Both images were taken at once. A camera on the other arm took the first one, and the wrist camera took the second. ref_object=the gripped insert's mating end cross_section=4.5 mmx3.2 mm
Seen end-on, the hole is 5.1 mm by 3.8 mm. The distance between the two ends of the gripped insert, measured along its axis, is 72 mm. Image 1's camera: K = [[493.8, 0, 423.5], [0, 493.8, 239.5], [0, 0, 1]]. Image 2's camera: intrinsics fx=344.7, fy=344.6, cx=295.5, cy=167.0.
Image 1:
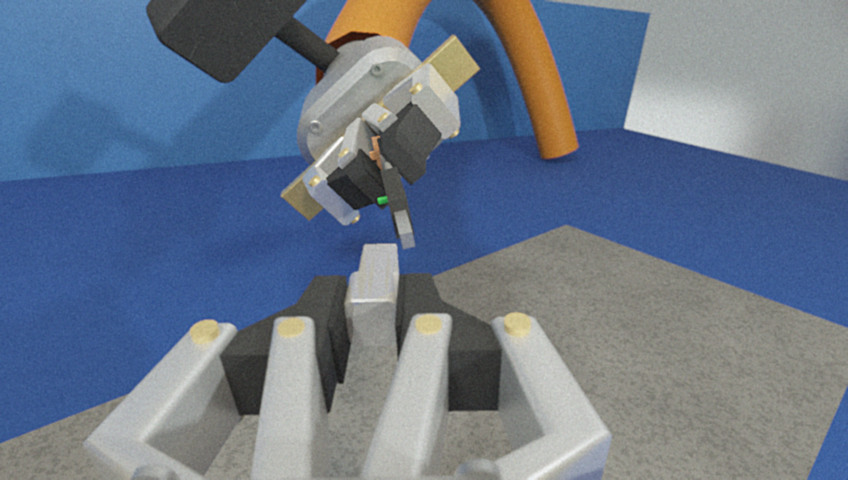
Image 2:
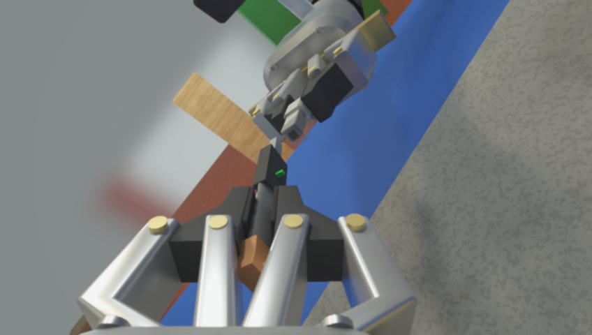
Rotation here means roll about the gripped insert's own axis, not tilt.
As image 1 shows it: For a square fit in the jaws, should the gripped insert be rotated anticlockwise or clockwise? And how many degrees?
30.0° anticlockwise
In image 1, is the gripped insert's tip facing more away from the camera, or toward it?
Toward
